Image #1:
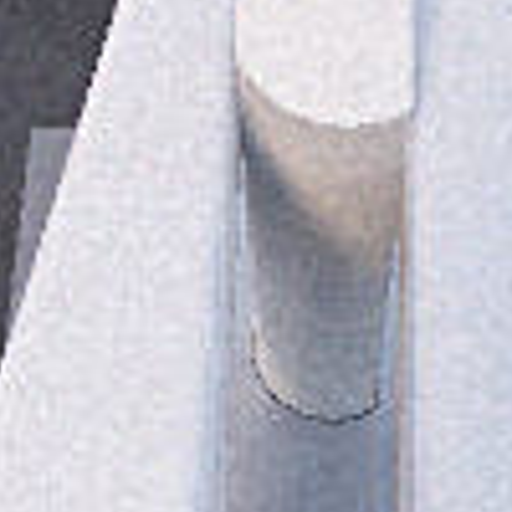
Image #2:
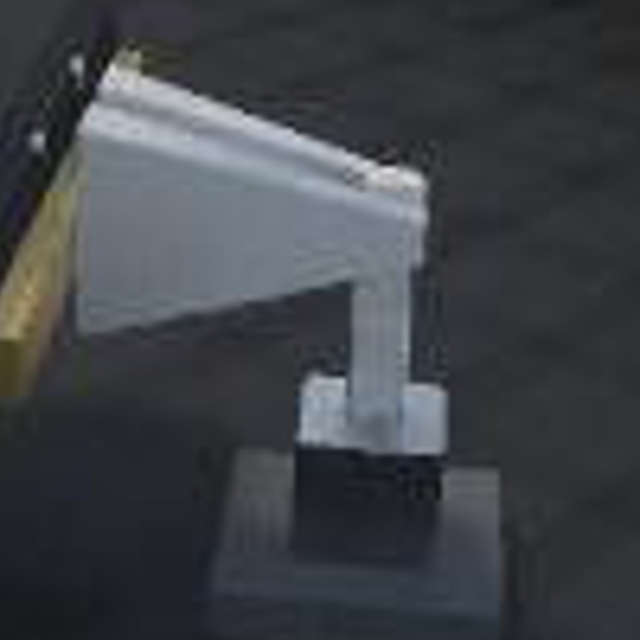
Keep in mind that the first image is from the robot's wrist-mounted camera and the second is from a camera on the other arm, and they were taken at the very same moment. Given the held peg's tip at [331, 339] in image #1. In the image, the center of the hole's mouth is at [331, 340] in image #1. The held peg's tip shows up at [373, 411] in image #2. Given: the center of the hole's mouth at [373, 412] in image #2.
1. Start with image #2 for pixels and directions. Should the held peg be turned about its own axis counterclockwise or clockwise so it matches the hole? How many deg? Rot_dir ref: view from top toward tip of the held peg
0°

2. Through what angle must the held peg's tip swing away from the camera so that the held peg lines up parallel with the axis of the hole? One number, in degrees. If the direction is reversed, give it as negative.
0
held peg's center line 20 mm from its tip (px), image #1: [337, 208]
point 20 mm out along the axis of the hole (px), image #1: [338, 210]
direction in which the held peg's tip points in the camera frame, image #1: [-0.01, 0.56, 0.83]
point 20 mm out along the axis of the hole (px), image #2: [383, 298]
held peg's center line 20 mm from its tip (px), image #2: [383, 297]
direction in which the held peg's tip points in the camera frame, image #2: [-0.04, 0.84, 0.54]
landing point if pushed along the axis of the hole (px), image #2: [372, 412]
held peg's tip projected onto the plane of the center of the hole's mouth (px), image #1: [331, 340]

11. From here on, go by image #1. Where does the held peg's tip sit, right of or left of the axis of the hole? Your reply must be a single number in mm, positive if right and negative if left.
0.0

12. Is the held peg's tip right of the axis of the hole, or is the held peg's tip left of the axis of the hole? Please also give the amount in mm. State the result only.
0.0 mm
